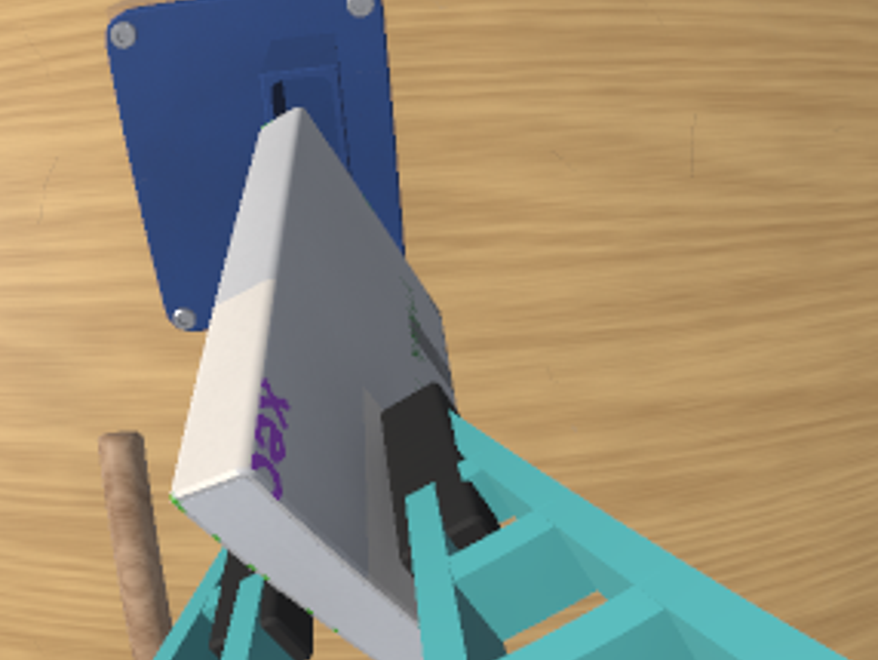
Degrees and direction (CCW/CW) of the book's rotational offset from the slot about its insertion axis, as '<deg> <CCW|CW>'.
25 CCW
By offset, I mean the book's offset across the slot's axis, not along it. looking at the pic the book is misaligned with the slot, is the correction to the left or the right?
to the left
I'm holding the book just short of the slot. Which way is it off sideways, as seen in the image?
Right.
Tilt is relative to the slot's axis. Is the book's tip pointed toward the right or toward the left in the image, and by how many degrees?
Toward the right, 2°
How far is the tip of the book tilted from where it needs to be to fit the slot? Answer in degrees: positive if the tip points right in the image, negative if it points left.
+2°
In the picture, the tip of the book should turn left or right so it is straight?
left
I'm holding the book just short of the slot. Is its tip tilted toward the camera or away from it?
Toward the camera.
